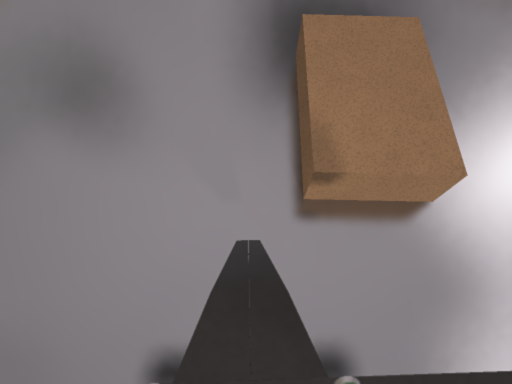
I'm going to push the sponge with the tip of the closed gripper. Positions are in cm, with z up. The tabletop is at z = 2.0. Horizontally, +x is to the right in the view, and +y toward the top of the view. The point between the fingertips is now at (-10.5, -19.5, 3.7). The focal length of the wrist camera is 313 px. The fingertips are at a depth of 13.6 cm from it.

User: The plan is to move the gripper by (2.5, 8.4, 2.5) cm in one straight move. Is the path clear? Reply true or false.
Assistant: true

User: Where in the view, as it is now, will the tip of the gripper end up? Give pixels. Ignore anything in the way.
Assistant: (302, 59)

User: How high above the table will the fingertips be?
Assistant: 4.1 cm
